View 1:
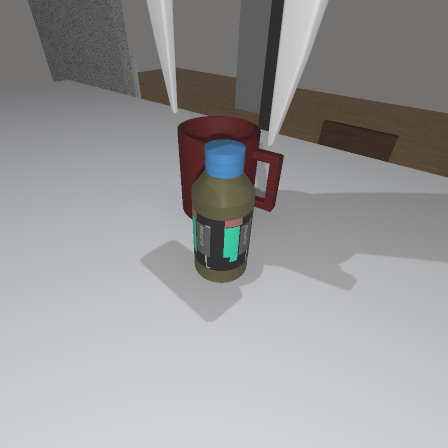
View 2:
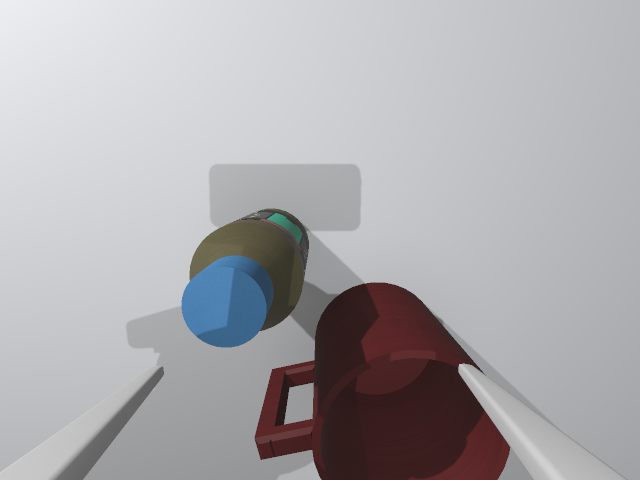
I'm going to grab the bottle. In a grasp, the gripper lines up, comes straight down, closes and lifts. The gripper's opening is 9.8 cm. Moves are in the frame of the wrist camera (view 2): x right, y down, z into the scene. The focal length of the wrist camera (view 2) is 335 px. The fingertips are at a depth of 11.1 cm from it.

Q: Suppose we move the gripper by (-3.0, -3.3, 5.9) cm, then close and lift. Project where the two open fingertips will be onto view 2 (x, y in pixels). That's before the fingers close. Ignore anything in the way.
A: (157, 259) and (350, 258)

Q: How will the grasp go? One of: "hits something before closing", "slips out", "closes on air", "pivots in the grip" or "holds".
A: holds

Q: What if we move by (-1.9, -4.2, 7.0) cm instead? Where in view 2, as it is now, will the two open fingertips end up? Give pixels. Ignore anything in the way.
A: (188, 242) and (369, 240)

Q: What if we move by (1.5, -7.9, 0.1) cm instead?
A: (211, 135) and (503, 132)

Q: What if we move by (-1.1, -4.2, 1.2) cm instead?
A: (149, 244) and (415, 242)
